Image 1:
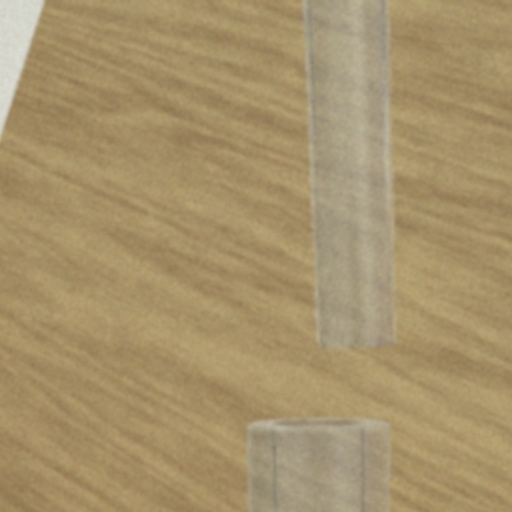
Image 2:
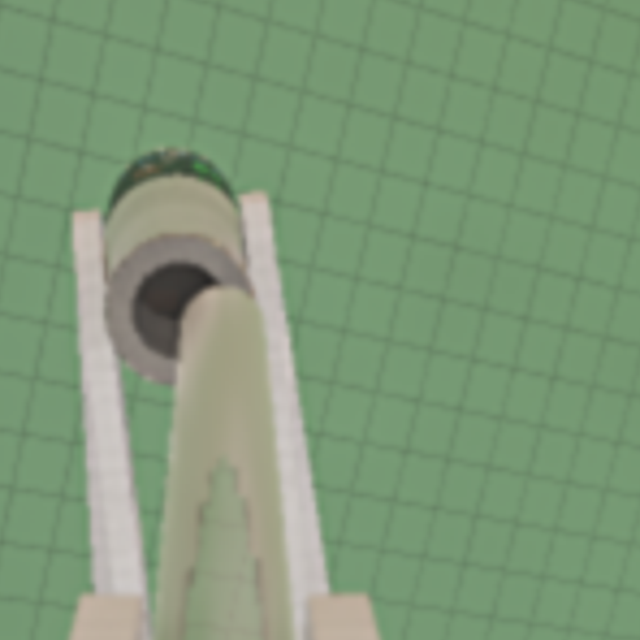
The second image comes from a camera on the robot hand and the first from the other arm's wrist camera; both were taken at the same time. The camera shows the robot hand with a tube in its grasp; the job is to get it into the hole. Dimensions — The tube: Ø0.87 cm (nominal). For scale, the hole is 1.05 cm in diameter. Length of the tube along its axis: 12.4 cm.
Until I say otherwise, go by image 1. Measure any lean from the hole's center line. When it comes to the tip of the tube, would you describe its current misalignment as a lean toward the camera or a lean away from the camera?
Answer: Away

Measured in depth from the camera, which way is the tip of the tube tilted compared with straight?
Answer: Away from the camera

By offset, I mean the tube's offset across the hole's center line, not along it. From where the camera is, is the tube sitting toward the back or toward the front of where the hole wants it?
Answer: front

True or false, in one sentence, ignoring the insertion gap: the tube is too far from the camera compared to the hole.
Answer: False, it is not too far from the camera.

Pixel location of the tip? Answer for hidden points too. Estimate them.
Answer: (356, 346)

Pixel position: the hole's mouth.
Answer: (318, 422)

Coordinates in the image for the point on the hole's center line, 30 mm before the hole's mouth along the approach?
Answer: (316, 140)

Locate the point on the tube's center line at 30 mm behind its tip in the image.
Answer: (347, 45)

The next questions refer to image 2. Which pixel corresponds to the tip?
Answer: (223, 329)

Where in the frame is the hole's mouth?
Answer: (180, 311)

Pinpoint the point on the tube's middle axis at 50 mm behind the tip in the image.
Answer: (224, 449)

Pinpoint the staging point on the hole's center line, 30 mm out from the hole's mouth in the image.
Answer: (184, 356)

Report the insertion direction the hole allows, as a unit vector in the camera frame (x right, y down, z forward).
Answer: [-0.02, -0.33, 0.95]

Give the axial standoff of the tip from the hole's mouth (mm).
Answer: 8.5 mm

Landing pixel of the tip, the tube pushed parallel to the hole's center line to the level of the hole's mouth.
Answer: (221, 317)

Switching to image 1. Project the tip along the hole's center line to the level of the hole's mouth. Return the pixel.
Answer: (356, 423)
